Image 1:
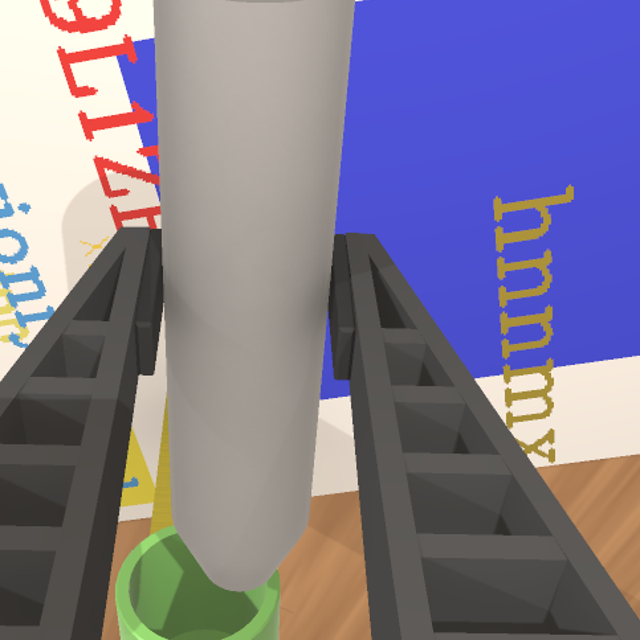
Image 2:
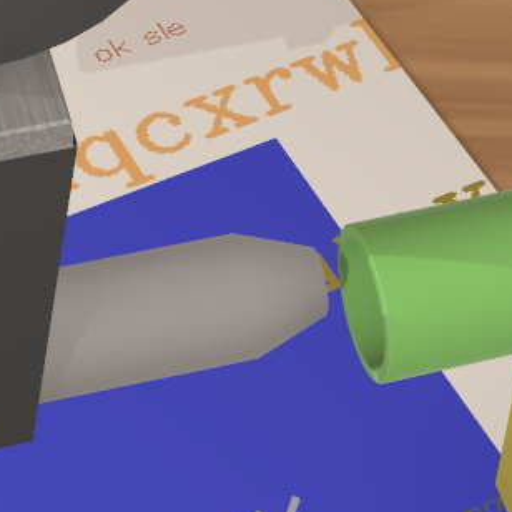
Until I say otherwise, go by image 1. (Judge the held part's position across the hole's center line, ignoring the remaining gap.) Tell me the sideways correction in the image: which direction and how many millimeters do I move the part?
Left, 7.9 mm

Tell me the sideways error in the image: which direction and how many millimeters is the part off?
Right, 7.9 mm

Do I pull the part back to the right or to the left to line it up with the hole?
left
